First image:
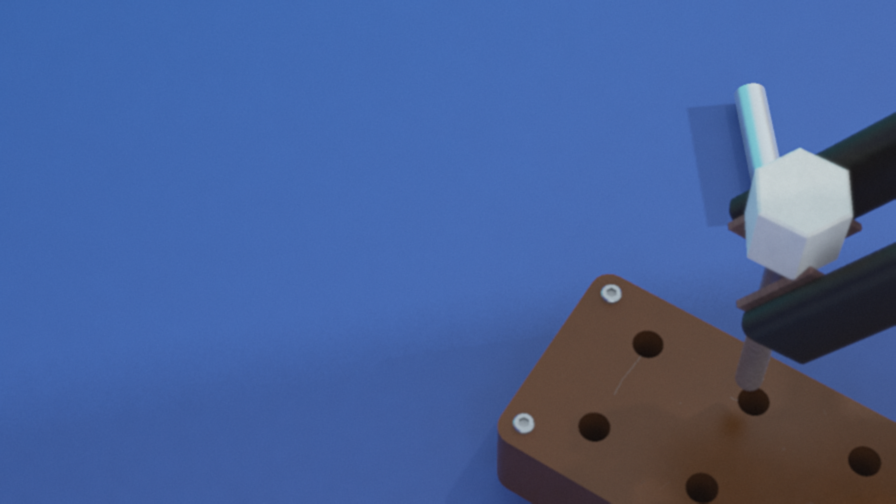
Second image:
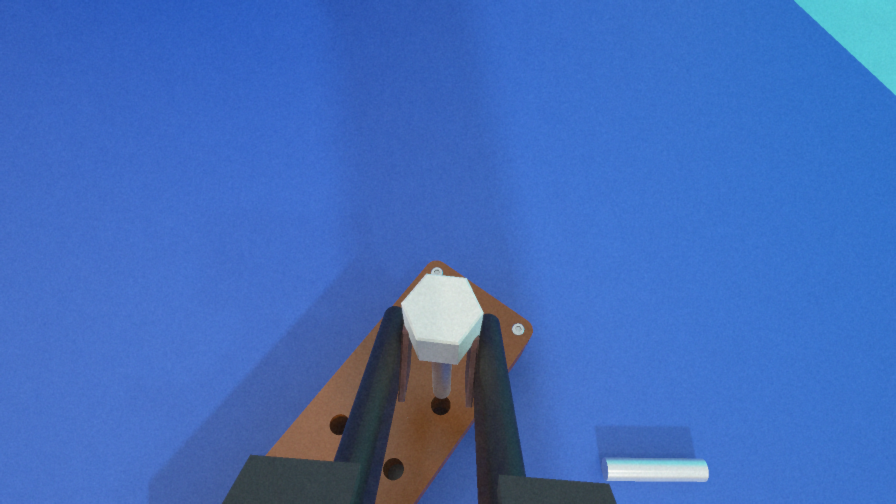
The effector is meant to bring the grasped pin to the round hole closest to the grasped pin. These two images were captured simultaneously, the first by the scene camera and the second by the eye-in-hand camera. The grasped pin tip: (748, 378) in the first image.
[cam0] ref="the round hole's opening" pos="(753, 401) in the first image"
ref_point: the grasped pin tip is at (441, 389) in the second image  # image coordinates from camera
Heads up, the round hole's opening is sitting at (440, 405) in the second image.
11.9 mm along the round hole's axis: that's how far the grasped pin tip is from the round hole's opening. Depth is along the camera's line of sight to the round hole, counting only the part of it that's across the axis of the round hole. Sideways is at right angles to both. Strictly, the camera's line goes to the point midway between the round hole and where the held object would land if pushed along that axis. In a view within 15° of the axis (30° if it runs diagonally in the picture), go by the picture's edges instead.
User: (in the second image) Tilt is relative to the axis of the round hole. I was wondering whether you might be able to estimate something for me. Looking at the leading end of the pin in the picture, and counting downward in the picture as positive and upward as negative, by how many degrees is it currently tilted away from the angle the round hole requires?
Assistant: +2°

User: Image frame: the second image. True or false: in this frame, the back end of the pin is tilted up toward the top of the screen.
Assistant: True

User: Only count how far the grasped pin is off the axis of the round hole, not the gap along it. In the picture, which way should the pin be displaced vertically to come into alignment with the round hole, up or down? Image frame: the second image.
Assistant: Down

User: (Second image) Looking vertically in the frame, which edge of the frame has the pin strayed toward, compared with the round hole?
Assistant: The top edge
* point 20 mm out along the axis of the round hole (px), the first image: (768, 360)
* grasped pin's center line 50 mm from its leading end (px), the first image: (782, 263)
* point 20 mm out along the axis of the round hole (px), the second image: (441, 393)
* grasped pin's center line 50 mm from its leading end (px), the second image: (441, 343)
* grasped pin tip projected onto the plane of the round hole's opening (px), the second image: (441, 397)
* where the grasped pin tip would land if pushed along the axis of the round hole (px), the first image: (740, 401)

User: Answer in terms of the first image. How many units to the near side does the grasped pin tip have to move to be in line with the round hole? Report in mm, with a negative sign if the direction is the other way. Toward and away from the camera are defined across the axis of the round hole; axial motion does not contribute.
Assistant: -1.2
